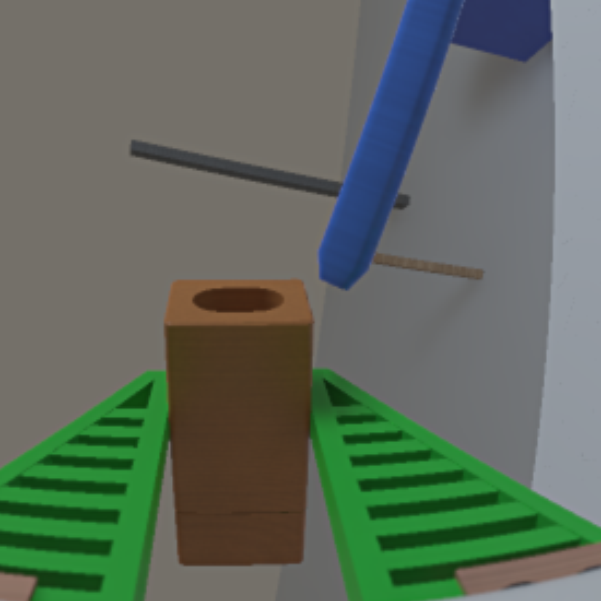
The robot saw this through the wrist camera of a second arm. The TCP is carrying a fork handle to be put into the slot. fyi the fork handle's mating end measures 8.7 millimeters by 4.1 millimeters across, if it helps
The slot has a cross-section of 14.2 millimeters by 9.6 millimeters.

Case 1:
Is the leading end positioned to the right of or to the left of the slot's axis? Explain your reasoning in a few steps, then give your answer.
Leading end at (334, 283), slot at (238, 299)
Gap along the axis ≈ 1.7 mm
Pushed straight in, it lands at (333, 293)
Its miss has a component of 95.4 px to the right
Scale that way ≈ 6.41 px/mm
Offset = 95.4 / 6.41 = 14.9 mm
Answer: Right

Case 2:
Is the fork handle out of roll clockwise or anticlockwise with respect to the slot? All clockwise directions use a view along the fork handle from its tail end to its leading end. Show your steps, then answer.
Across its leading end, its midline runs from (319, 277) to (348, 290)
Matched to the slot, that would run from (318, 279) to (349, 288)
So it's rolled about 30° clockwise
Answer: Clockwise

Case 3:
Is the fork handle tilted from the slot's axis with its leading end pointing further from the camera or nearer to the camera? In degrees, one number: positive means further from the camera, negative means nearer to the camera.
-7

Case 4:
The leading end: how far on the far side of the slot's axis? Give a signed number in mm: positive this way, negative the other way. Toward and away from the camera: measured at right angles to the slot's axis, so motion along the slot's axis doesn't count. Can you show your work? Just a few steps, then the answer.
Leading end at (334, 283), slot at (238, 299)
Gap along the axis ≈ 1.7 mm
Pushed straight in, it lands at (333, 293)
Its miss has a component of 7.0 px further from the camera
Scale that way ≈ 2.48 px/mm
Offset = 7.0 / 2.48 = 2.8 mm
Answer: 2.8

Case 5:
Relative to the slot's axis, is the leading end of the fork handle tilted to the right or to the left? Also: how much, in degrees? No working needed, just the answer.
Left, 19°
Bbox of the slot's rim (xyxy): [192, 287, 284, 312]
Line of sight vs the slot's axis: 67°
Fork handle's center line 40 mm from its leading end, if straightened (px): (339, 27)
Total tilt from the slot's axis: 20°
